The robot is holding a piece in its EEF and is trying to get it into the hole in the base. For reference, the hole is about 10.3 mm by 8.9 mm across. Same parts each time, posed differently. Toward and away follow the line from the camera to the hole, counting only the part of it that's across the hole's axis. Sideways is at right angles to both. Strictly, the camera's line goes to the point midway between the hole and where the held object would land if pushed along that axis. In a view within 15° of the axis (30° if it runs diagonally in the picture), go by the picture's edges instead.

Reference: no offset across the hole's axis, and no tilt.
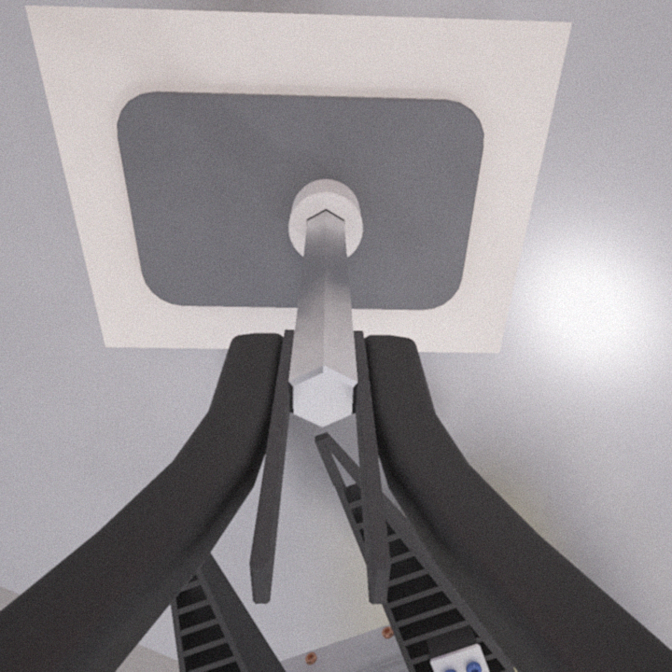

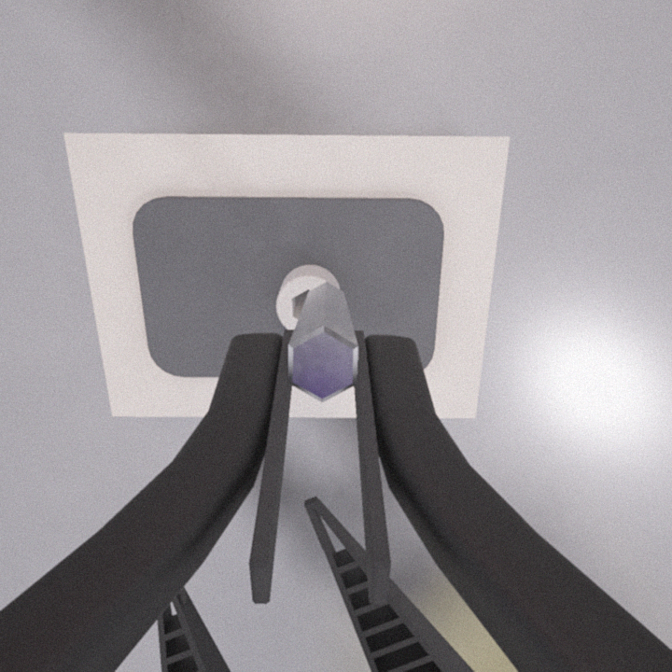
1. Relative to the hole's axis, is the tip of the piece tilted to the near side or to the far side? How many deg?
10° to the far side

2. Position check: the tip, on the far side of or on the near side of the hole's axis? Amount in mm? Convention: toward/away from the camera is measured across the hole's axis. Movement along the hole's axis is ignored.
5.9 mm to the near side

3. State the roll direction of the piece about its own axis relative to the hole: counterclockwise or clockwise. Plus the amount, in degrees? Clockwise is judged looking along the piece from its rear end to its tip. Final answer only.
1° clockwise

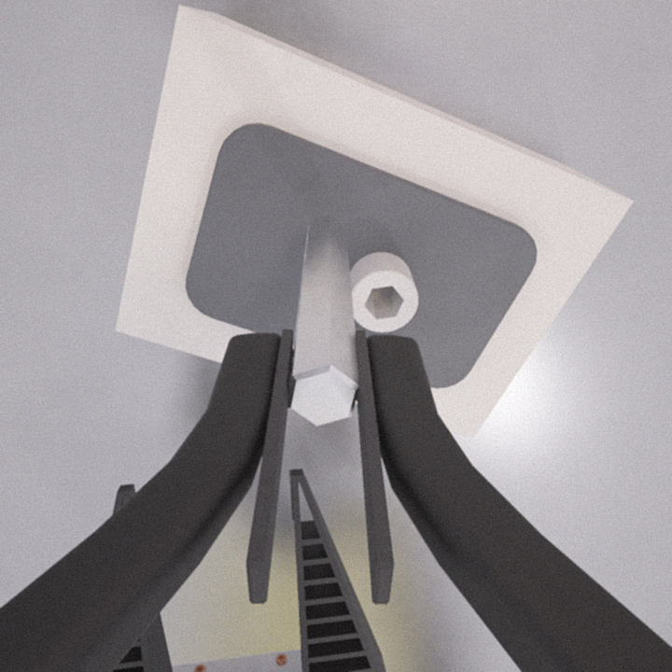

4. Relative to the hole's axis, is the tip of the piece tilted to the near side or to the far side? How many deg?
1° to the far side

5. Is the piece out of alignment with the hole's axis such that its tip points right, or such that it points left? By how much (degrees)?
0°

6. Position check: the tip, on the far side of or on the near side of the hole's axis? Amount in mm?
20.1 mm to the near side

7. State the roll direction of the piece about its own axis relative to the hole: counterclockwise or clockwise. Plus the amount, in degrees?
9° counterclockwise

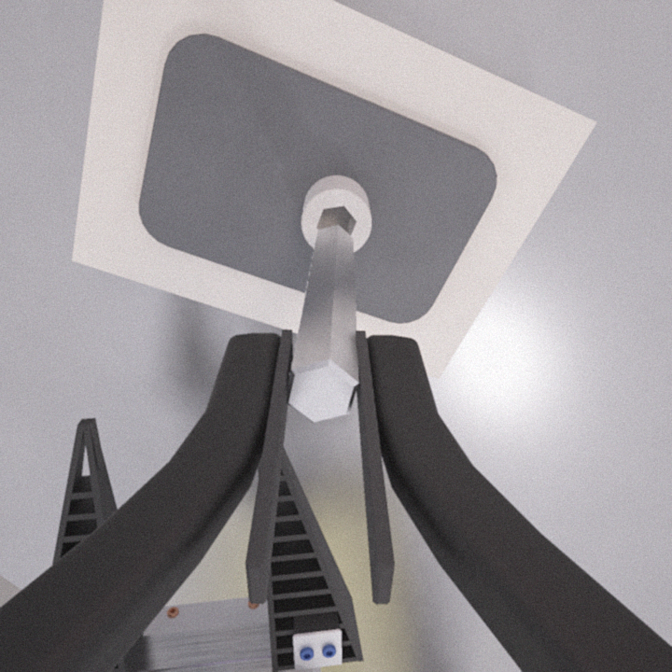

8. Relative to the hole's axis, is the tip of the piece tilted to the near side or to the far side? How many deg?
5° to the far side

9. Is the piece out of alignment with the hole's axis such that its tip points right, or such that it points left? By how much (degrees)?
1° right

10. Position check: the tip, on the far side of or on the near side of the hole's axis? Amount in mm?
1.9 mm to the far side

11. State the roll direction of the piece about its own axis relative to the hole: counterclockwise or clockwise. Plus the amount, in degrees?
8° counterclockwise

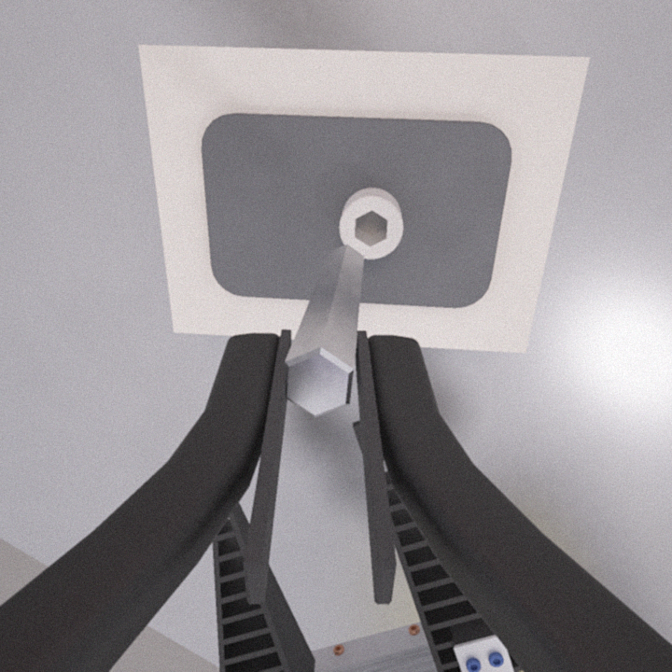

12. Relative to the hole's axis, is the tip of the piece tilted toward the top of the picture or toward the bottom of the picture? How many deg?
5° down

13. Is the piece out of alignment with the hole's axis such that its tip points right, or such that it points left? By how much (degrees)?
0°

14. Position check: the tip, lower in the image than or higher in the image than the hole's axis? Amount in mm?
3.3 mm lower

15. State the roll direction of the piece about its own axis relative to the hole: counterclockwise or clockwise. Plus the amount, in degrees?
3° clockwise

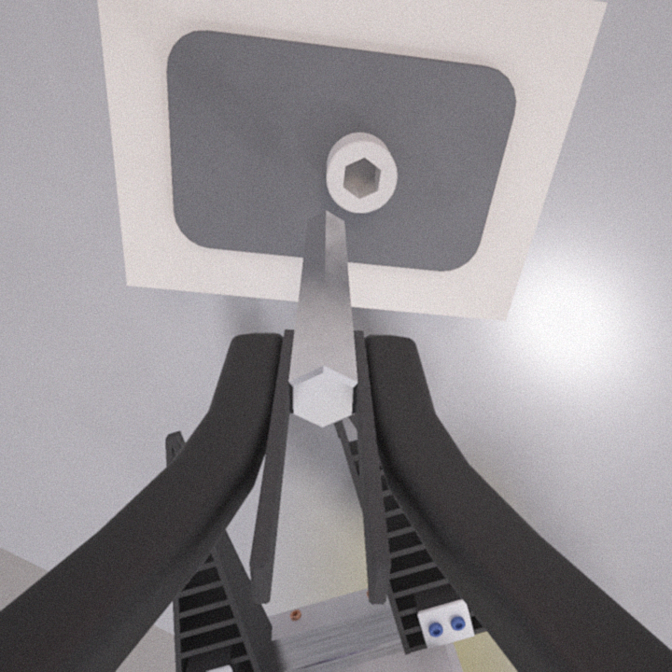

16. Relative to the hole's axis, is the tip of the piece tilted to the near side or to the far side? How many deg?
0°

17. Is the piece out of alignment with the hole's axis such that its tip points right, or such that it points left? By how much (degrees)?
0°

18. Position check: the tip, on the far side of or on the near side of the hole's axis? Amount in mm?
8.0 mm to the far side

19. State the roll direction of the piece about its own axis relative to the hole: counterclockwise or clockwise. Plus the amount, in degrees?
5° counterclockwise

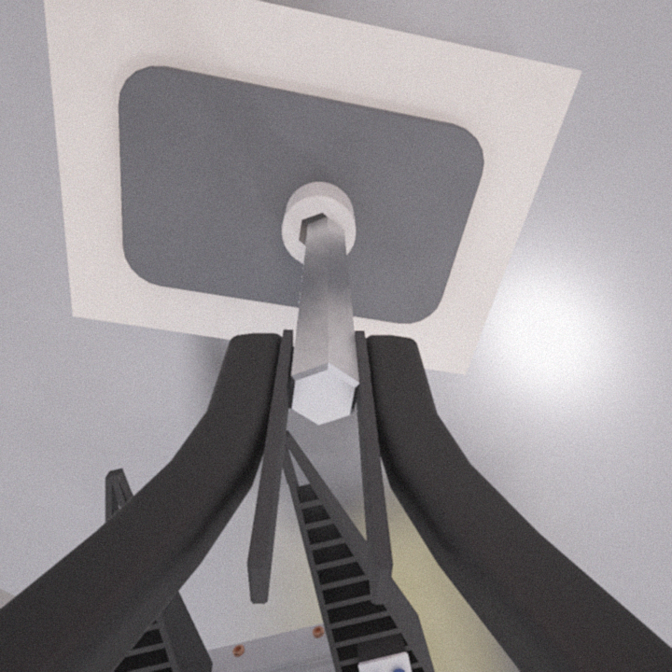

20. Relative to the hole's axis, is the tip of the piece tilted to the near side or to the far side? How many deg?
2° to the far side

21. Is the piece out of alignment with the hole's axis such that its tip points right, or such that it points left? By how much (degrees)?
0°

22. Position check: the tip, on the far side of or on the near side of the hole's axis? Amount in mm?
0.5 mm to the far side

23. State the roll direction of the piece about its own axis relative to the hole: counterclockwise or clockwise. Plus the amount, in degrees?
2° counterclockwise

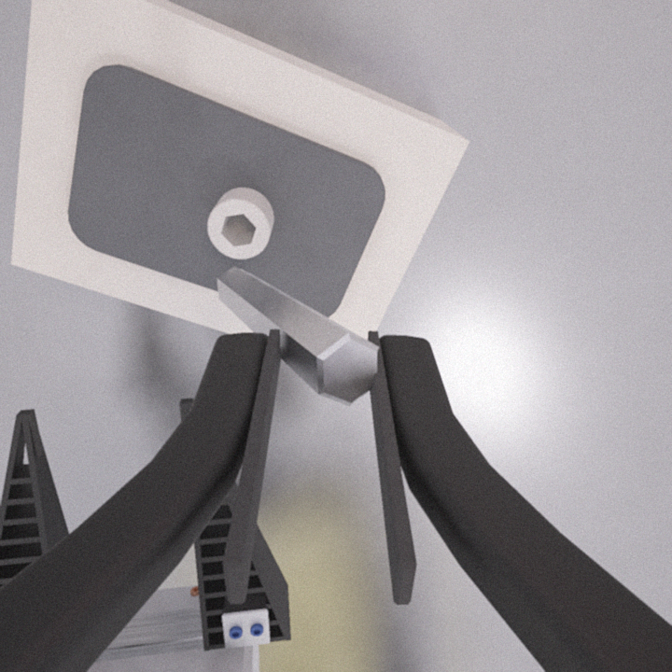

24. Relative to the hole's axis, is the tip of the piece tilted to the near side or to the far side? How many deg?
23° to the far side

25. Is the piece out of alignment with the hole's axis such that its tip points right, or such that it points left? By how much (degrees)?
14° left

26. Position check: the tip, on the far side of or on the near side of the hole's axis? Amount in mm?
2.2 mm to the far side

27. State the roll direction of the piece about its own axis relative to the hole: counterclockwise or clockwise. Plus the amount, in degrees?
20° counterclockwise
